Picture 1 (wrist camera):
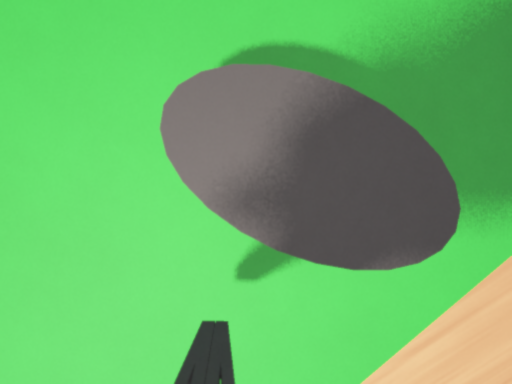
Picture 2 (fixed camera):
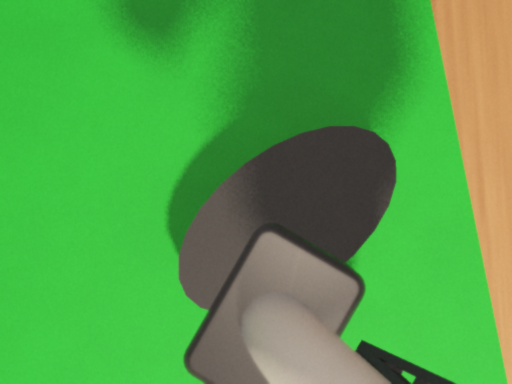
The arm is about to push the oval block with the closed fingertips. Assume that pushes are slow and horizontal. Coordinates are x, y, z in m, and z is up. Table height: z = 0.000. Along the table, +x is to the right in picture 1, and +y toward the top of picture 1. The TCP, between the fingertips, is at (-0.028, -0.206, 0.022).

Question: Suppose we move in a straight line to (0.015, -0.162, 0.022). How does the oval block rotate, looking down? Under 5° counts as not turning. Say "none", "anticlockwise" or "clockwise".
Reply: anticlockwise
